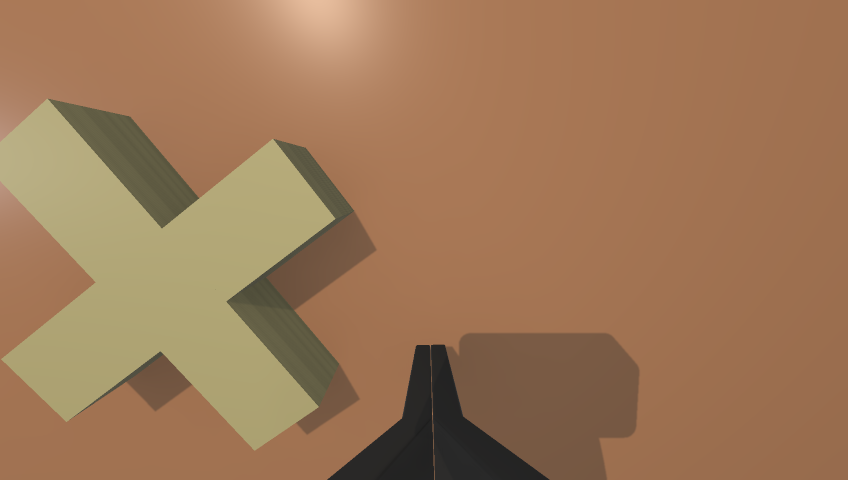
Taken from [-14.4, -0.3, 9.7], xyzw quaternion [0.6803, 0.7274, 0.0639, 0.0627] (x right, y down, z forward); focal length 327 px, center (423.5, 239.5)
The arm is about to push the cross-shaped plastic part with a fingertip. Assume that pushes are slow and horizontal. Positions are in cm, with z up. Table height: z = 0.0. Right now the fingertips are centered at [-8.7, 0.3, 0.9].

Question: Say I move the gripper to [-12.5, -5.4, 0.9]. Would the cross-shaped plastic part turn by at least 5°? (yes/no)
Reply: yes

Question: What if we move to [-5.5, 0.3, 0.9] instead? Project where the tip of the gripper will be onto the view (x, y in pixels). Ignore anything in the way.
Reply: [424, 469]

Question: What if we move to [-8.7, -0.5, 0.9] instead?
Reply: [406, 374]

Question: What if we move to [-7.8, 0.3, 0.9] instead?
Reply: [429, 403]
